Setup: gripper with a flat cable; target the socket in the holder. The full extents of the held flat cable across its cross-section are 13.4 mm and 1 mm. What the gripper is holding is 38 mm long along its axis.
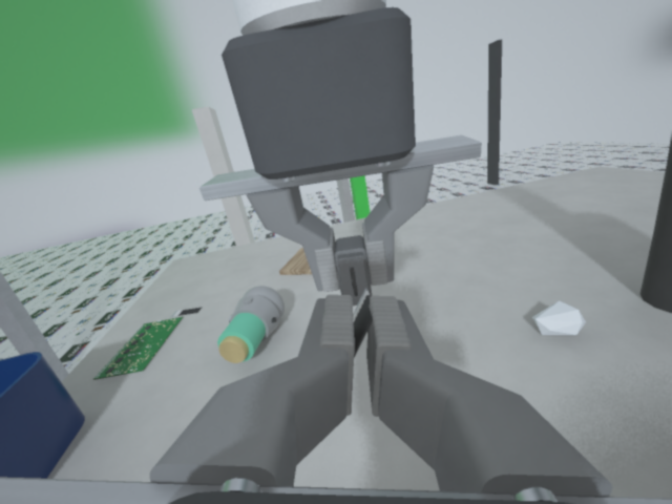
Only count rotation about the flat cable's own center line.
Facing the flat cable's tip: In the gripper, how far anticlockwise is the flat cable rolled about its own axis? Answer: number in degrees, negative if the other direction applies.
24
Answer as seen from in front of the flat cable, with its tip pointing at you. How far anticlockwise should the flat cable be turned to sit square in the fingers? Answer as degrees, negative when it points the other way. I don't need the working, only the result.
-24
